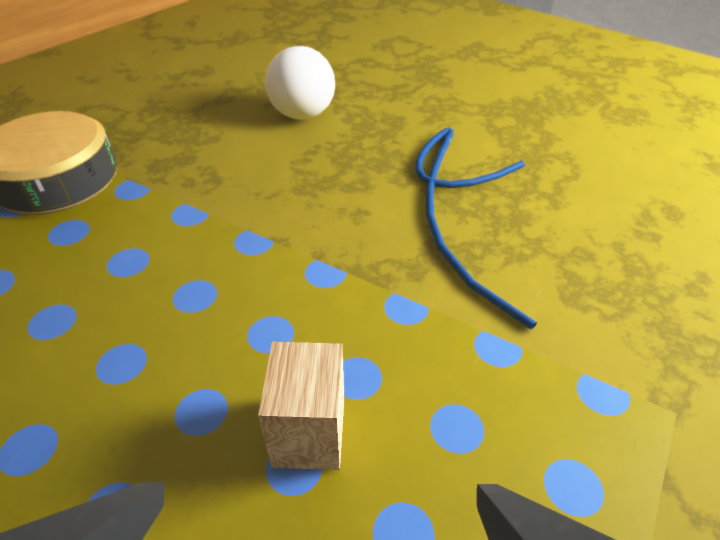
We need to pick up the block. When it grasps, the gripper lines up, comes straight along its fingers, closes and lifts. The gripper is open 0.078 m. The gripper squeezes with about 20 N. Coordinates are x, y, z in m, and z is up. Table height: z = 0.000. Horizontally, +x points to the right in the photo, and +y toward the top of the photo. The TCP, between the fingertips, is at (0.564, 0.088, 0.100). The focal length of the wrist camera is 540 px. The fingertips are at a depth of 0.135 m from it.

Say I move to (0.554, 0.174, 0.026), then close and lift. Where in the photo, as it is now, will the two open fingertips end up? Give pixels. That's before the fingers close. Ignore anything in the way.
(230, 373) and (400, 374)

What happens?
It's held firmly, and lifts cleanly.
